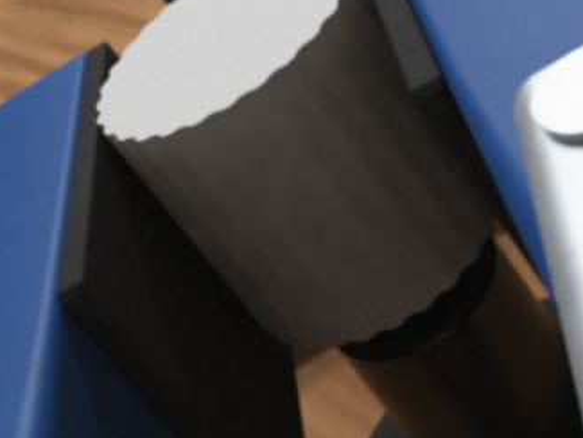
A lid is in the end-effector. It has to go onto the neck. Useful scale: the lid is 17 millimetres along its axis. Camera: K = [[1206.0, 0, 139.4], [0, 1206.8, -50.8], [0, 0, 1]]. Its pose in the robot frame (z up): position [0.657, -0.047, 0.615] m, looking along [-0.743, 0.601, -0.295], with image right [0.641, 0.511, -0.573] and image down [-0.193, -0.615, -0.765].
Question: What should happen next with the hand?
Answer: It's lined up and straight, so slide it straight on.
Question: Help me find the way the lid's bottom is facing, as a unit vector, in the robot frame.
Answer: [0.00, 0.00, -1.00]
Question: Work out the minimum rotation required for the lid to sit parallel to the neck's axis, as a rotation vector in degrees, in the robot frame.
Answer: [0, 0, 0]
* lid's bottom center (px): [371, 232]
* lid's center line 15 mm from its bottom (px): [237, 53]
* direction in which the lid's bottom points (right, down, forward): [0.58, 0.76, 0.29]
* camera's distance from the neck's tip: 8.0 cm
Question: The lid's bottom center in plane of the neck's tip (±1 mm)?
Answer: no
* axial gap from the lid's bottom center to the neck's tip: 4.3 mm
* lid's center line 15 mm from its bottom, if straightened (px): [238, 52]
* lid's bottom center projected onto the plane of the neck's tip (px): [406, 279]
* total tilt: 0°
